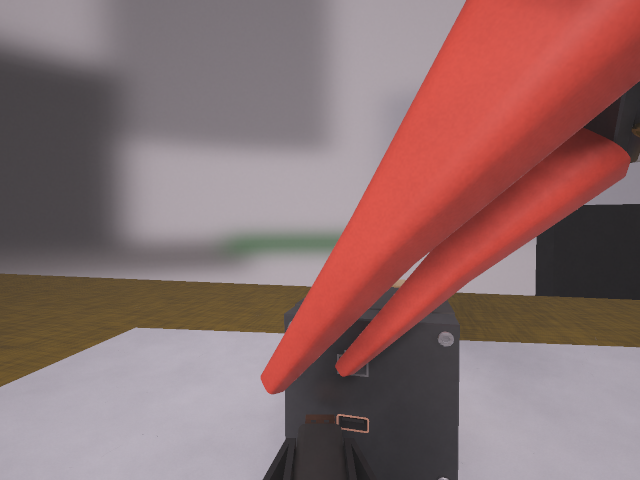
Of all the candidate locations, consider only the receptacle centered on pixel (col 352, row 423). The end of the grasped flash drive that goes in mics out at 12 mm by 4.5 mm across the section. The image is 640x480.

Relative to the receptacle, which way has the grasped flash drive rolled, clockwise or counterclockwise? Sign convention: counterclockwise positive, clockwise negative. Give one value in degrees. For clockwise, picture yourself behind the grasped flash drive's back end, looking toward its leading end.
0
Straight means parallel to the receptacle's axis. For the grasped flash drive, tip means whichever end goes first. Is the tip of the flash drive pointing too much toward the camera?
No
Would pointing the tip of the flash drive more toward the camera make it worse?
No
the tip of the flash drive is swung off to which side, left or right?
left
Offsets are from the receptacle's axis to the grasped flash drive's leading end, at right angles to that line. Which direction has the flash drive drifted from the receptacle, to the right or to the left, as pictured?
It has drifted to the left.
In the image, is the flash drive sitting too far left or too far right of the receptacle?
Left
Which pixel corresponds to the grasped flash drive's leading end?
[319, 419]
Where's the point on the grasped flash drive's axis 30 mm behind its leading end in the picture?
[319, 468]
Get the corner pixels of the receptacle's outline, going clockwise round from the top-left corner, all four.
[338, 415], [367, 419], [367, 431], [338, 427]
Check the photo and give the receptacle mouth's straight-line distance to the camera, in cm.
16.5 cm
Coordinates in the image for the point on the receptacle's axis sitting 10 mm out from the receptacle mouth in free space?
[348, 437]
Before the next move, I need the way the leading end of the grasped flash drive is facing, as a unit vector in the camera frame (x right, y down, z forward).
[0.00, 0.00, 1.00]
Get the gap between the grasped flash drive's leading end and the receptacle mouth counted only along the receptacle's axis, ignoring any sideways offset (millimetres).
7.2 mm
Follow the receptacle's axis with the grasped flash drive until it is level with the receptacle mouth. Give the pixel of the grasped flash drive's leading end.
[324, 410]
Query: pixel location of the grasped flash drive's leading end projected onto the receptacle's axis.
[350, 433]
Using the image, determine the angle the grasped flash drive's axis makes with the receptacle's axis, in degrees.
15°
